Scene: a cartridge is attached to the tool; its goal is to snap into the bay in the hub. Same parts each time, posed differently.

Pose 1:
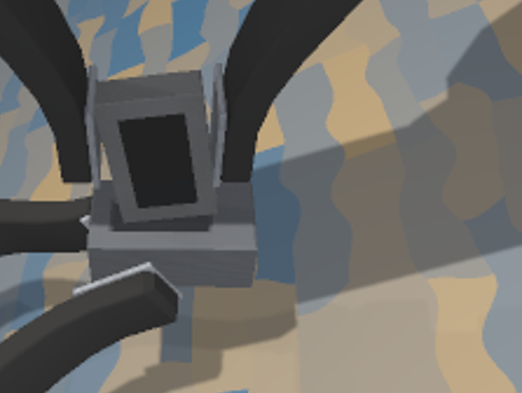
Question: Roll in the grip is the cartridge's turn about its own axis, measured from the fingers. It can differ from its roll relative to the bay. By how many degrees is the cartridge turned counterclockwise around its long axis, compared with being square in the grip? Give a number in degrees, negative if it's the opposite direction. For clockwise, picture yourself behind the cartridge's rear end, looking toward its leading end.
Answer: -0.1
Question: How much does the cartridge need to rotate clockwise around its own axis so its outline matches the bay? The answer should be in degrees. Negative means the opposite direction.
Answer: 1.4
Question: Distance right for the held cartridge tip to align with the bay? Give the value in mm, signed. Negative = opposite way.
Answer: -2.2
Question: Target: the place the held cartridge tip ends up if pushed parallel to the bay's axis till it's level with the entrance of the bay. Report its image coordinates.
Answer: [170, 211]

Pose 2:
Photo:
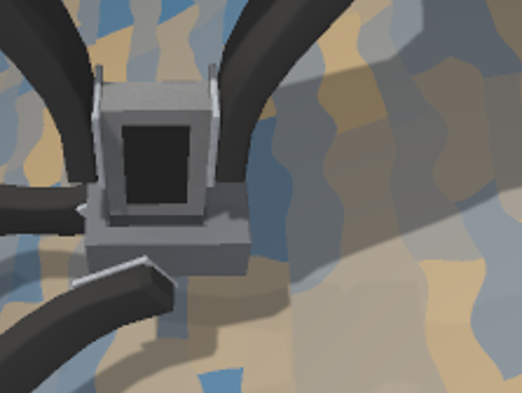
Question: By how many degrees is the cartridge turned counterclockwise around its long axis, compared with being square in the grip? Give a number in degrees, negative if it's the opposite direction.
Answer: 0.0
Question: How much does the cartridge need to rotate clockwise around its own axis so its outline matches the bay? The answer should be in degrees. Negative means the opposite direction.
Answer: 0.0
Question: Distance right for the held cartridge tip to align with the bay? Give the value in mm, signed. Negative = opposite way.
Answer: 0.0
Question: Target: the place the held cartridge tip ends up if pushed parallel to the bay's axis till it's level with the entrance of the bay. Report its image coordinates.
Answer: [156, 209]

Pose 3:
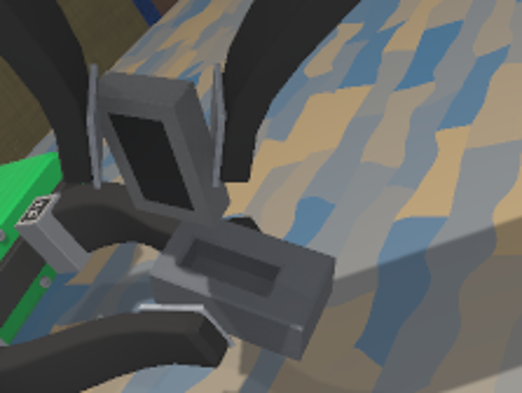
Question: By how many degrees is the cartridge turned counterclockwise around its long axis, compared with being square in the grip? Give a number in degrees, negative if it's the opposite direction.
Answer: -31.5
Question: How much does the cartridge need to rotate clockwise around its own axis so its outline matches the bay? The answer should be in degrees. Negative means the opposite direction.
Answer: -1.9
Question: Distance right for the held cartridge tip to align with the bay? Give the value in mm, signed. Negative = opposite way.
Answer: 10.1
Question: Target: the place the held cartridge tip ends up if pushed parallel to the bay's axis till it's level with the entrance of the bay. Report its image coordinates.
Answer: [186, 232]

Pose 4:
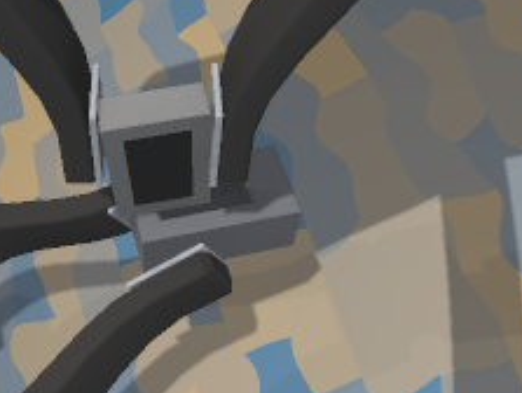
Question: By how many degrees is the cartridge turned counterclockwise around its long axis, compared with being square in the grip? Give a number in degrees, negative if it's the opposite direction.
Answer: 8.7
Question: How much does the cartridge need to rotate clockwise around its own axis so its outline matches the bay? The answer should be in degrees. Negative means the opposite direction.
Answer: -4.5
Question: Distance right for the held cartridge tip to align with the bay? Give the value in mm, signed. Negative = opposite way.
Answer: 10.4
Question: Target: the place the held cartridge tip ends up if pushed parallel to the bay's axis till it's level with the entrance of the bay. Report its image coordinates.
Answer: [162, 199]

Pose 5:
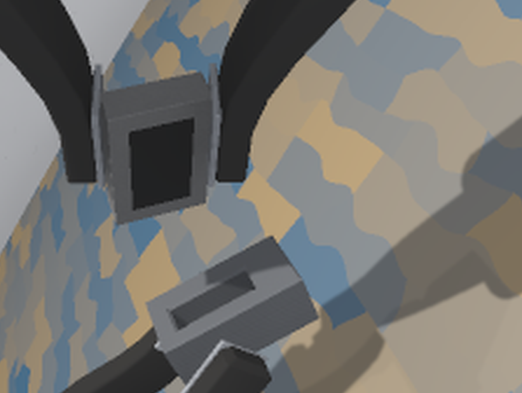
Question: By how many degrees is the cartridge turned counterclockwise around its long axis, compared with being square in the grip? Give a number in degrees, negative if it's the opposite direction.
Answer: 16.6
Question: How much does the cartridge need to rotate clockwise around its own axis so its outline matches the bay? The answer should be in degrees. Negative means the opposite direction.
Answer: -1.6
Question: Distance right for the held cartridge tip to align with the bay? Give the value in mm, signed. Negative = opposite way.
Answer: 0.1
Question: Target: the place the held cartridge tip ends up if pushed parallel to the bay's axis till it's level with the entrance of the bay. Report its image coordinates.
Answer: [207, 291]

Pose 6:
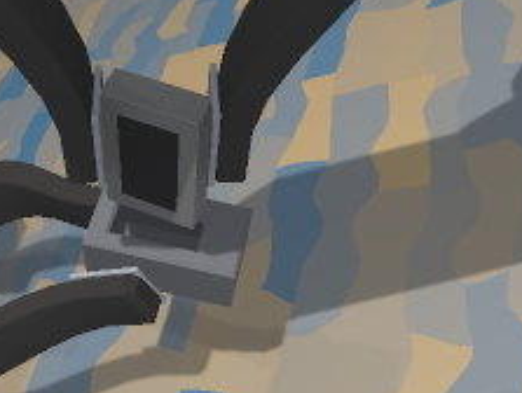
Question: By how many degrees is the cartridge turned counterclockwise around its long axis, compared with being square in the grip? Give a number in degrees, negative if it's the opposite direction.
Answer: -24.6
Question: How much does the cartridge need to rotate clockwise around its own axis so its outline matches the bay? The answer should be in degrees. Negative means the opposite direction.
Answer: -9.1
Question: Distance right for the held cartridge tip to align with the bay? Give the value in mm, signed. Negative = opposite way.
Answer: 0.1
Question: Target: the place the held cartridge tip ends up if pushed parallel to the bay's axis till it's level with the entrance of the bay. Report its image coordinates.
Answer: [156, 231]

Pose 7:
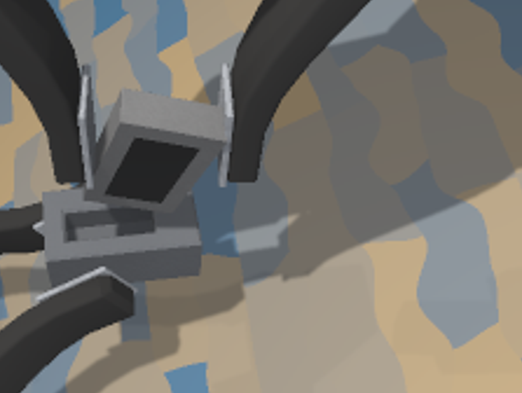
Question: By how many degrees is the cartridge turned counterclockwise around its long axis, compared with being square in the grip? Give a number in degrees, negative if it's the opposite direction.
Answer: -1.6
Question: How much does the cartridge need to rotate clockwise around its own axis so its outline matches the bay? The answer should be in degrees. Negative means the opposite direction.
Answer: -6.6
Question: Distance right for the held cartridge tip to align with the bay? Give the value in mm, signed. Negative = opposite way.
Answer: -5.5
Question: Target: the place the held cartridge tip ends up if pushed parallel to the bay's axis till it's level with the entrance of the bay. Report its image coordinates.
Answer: [130, 223]

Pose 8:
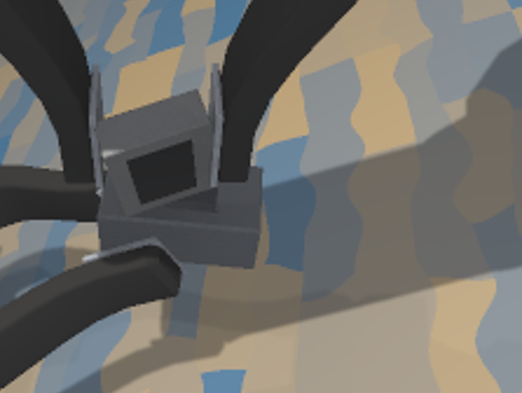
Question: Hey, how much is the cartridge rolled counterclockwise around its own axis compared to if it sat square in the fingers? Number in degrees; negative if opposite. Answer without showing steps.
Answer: 17.4
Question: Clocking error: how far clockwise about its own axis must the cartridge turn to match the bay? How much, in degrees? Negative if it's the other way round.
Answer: 23.6
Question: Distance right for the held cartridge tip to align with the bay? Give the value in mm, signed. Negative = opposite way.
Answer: 1.7
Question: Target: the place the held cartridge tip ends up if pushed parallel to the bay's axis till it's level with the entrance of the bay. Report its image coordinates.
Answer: [164, 198]
